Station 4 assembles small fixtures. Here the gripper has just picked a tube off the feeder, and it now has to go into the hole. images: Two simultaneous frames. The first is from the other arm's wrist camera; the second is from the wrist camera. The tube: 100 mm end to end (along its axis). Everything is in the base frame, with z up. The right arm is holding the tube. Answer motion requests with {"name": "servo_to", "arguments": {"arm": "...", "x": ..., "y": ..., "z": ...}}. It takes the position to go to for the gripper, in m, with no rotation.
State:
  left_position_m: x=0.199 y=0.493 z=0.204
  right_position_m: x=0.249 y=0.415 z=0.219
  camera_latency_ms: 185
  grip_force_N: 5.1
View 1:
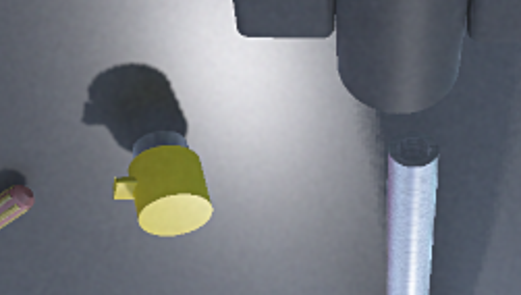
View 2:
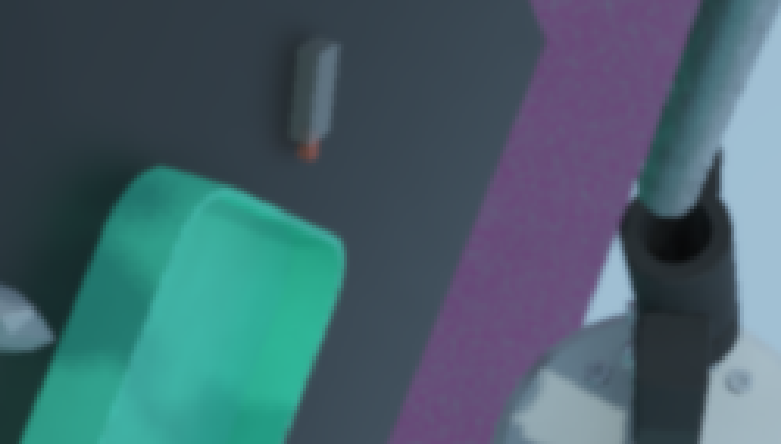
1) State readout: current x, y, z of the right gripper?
x=0.249 y=0.415 z=0.219

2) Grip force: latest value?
5.1 N
